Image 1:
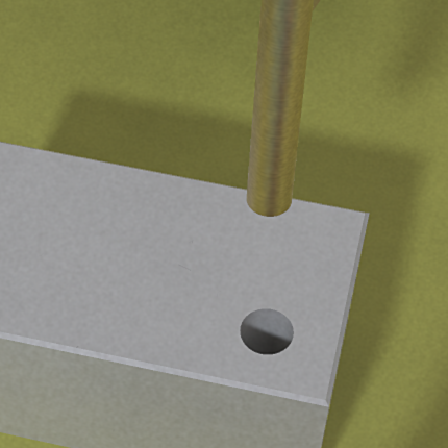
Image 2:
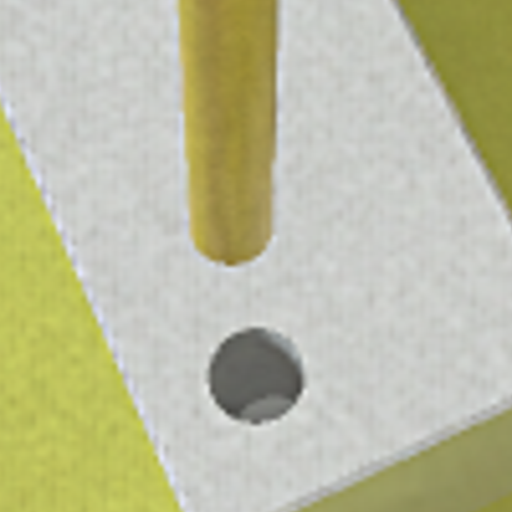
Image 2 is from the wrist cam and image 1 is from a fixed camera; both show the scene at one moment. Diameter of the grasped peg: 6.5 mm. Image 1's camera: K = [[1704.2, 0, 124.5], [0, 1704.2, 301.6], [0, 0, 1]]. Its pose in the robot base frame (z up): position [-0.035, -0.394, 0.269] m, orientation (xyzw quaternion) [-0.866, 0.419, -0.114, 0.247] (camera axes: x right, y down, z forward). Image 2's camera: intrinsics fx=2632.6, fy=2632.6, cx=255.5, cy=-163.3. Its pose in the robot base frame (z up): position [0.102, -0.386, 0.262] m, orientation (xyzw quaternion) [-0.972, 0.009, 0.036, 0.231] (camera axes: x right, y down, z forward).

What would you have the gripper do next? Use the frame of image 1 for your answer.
Tilt the grasped peg's tail end 5° toward the camera, pivoting on its tip. Shift the grasped peg 0.19 cm right and 0.18 cm toward the camera. Then guide it straight in.
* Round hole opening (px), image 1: (266, 331)
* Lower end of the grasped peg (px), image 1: (269, 199)
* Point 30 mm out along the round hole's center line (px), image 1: (279, 226)
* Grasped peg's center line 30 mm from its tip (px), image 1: (282, 48)
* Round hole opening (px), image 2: (256, 375)
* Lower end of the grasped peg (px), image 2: (231, 225)
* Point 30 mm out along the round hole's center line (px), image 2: (228, 272)
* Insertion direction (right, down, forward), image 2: [0.07, 0.45, 0.89]
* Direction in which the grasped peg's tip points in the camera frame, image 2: [0.00, 0.50, 0.87]
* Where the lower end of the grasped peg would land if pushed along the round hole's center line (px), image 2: (262, 346)
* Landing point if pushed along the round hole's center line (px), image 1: (255, 320)
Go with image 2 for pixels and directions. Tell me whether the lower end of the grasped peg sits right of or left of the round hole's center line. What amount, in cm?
Right, 0.12 cm
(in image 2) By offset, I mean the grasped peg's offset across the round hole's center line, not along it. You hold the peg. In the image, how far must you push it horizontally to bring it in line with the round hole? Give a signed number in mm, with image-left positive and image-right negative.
+1.2 mm
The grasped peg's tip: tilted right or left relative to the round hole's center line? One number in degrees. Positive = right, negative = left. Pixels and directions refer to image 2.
-5
